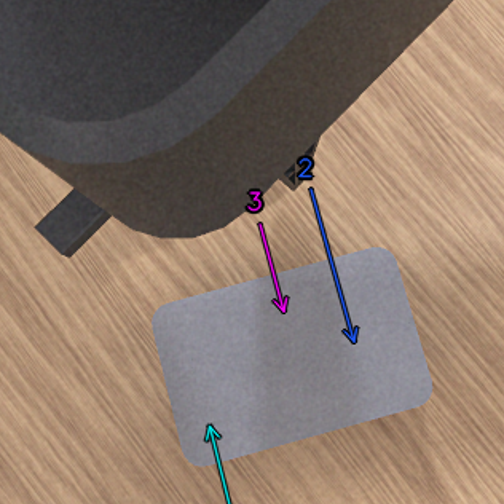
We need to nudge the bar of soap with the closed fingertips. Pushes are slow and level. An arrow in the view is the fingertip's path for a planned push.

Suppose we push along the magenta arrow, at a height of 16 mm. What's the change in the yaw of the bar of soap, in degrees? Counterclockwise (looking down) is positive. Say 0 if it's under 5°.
0
